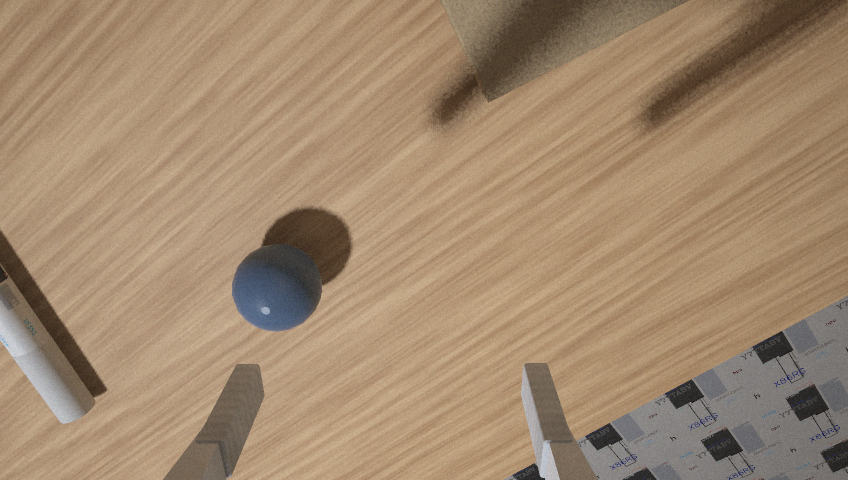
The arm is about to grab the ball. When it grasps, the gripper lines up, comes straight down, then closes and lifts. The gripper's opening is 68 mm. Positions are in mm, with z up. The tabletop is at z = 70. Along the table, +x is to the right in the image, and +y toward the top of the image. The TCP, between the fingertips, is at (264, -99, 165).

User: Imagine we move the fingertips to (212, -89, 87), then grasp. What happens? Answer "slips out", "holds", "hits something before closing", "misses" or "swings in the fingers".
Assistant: misses
